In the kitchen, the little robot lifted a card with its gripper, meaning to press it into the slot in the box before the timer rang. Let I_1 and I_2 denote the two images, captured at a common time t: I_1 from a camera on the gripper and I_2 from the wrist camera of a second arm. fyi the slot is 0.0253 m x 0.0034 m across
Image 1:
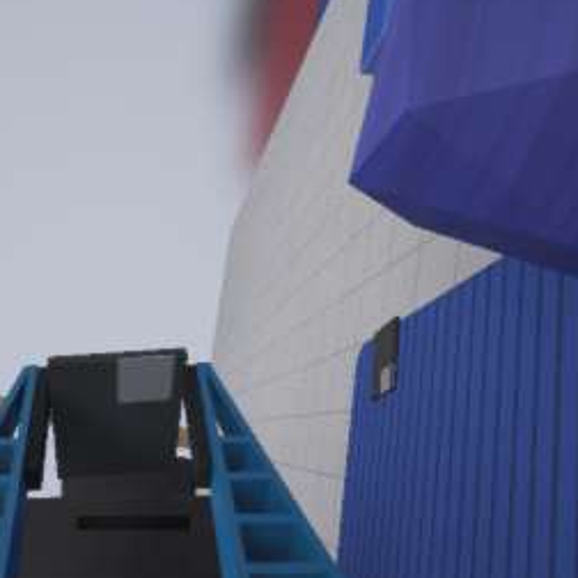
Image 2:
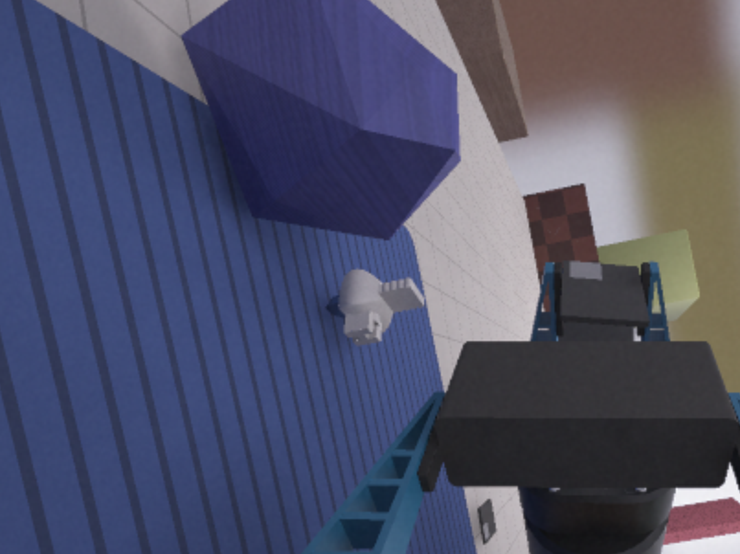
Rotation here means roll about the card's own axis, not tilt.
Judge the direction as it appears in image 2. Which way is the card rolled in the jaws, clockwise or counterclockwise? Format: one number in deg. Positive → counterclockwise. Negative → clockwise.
-6
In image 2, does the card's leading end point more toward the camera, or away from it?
Toward
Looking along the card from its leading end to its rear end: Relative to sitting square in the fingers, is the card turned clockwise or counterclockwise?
Clockwise
